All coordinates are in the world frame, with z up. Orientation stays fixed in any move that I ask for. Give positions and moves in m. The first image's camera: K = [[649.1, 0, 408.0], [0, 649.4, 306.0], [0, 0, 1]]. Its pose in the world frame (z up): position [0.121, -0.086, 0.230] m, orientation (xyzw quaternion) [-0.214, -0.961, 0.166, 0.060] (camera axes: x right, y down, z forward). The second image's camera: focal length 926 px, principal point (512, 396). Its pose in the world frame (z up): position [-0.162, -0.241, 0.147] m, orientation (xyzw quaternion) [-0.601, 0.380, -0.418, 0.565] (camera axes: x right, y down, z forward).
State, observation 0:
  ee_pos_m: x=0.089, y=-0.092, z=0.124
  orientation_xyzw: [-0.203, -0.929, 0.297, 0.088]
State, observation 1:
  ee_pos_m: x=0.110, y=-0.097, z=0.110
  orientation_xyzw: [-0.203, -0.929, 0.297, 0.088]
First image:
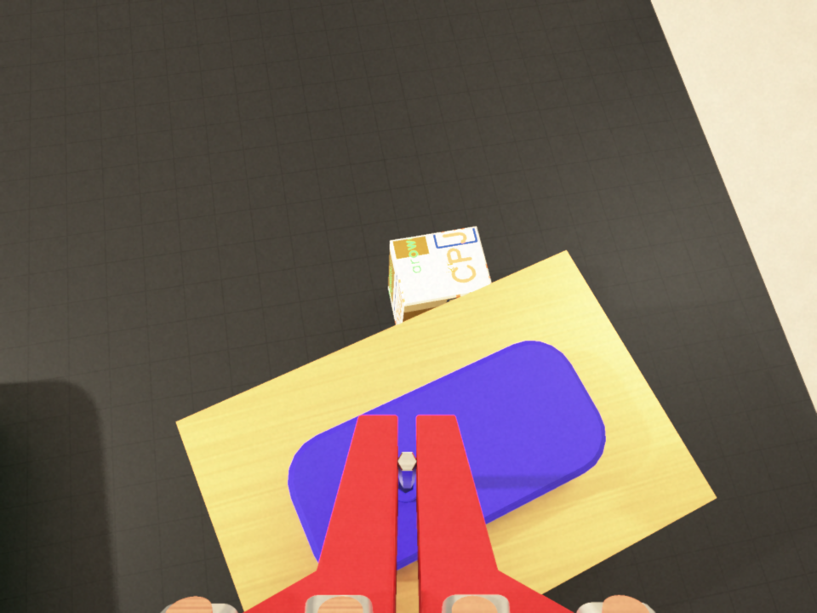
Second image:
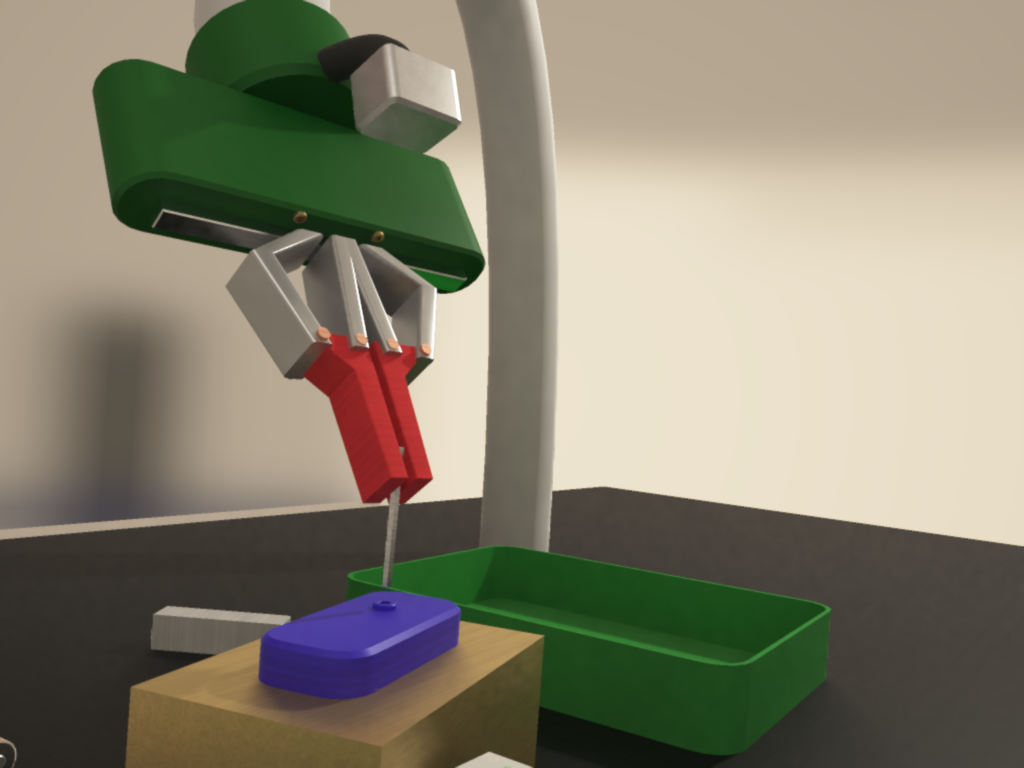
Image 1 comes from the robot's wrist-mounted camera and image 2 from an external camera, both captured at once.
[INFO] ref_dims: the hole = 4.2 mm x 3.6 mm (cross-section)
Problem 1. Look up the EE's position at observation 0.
x=0.089, y=-0.092, z=0.124
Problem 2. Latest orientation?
[-0.203, -0.929, 0.297, 0.088]
